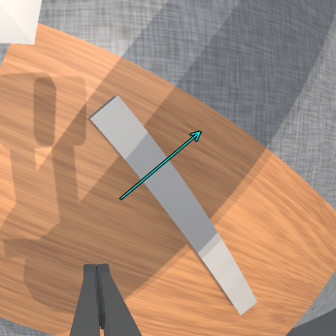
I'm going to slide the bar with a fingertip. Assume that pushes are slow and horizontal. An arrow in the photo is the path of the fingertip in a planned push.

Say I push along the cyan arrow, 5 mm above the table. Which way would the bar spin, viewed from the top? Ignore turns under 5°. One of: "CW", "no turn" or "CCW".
CW
